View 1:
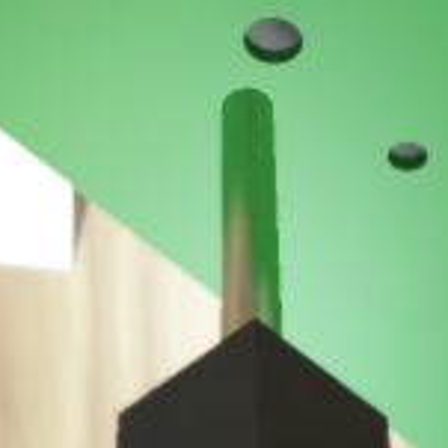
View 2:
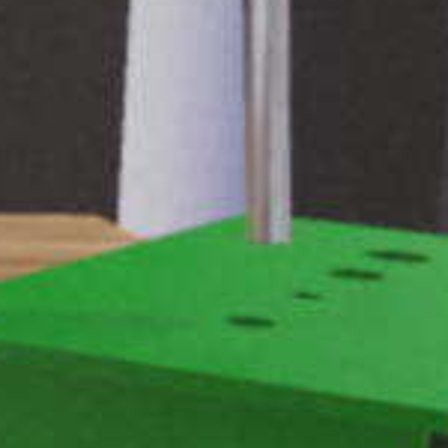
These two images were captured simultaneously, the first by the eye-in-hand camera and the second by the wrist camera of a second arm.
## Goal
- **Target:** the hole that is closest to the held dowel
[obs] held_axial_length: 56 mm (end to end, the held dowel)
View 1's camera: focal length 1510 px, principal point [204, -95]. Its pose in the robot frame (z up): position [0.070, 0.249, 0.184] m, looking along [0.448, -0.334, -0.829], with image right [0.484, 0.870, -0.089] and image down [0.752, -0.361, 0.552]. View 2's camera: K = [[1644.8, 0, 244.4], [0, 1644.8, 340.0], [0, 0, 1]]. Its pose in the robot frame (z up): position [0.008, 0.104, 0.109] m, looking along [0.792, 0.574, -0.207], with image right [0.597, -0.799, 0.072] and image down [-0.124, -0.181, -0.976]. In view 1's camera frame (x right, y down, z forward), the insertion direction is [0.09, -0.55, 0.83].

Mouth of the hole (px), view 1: [273, 41]
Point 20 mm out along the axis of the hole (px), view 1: [260, 194]
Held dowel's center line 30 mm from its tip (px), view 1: [251, 368]
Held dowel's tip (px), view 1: [247, 107]
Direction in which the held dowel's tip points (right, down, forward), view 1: [0.01, -0.50, 0.87]

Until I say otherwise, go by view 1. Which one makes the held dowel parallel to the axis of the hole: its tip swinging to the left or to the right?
Right

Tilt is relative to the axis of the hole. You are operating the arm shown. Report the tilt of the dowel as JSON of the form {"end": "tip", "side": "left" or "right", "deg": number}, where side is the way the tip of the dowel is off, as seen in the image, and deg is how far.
{"end": "tip", "side": "left", "deg": 4.1}
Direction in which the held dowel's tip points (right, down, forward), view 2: [0.02, 0.99, 0.17]
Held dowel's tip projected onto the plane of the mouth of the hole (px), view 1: [253, 44]
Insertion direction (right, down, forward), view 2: [-0.07, 0.98, 0.21]
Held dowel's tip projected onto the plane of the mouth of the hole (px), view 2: [262, 325]

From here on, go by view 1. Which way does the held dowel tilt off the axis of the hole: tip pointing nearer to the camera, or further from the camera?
Further
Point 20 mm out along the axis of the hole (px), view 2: [264, 130]
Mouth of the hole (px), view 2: [250, 322]
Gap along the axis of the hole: 8.7 mm
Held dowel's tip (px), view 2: [268, 242]

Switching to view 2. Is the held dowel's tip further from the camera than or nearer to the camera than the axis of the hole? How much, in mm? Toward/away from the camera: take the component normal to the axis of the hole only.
Nearer, 1.4 mm

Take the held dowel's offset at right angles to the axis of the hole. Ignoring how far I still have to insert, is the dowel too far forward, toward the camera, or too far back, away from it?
It's too far forward.
